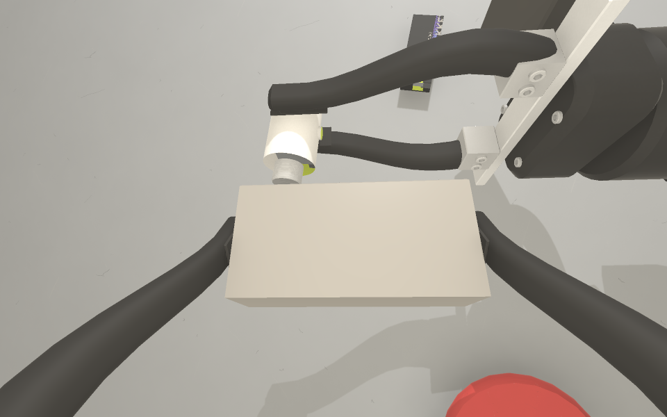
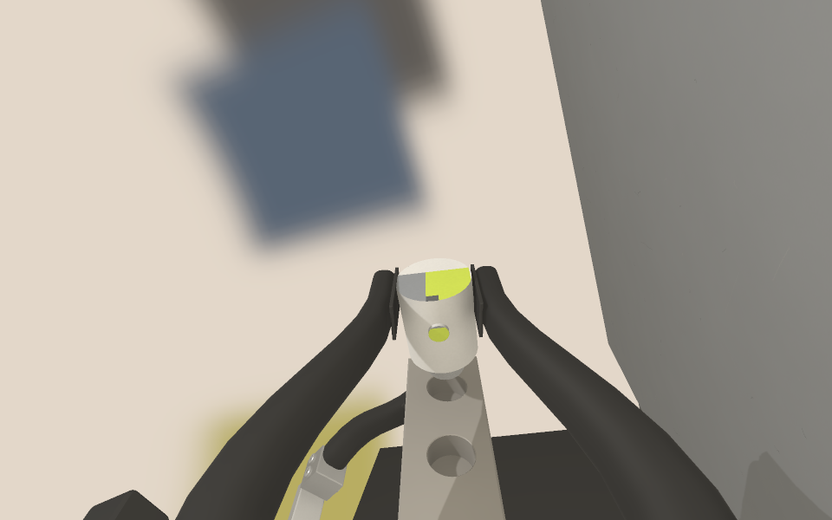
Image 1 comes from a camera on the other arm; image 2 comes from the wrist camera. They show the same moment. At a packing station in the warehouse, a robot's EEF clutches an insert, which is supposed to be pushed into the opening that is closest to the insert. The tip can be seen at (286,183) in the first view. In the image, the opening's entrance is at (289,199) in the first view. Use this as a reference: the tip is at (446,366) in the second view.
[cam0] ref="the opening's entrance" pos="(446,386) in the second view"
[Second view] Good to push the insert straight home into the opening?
No. Tilt the insert's rear end 5° right and 6° farther from the camera, pivoting on its tip. Shift the insert 2 mm closer to the camera. Then guide it straight in.
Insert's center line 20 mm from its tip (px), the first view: (292,145)
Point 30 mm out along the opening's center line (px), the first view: (292,143)
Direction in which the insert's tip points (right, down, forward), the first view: [-0.10, 0.95, -0.31]
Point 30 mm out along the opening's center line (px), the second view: (444,318)
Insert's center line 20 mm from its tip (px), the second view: (439,324)
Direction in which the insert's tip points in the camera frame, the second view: [0.15, 0.85, 0.51]
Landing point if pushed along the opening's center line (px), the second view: (446,382)
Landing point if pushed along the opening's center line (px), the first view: (285,199)

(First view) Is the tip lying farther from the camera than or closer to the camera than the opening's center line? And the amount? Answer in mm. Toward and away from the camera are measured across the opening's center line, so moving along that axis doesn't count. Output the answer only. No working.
0 mm

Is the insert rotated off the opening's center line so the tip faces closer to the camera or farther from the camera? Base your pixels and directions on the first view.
Farther

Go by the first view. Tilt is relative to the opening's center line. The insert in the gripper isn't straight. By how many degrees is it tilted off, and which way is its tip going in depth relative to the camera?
6°, tip away from the camera
